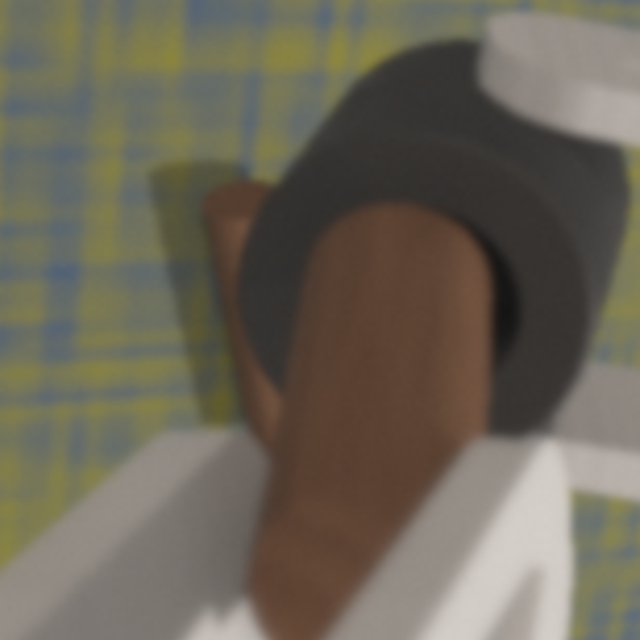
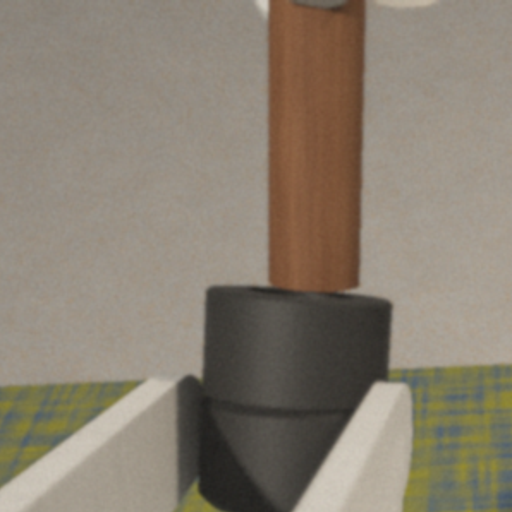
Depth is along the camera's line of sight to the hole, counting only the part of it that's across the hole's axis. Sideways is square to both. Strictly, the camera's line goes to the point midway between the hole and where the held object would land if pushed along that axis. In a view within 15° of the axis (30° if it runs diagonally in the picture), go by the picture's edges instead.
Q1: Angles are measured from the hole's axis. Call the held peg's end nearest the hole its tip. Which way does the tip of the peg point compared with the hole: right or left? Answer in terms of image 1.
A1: Left
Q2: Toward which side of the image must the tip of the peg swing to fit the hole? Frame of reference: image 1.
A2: Right
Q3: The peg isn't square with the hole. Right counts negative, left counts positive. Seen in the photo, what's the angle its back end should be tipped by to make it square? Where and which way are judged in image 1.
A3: 7°
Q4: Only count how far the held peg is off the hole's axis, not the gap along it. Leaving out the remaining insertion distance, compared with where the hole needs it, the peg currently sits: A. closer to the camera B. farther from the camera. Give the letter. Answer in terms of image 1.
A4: A
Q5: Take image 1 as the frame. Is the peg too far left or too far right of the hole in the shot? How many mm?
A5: Left, 1.3 mm
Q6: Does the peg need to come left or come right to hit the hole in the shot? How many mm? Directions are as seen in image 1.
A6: Right, 1.3 mm
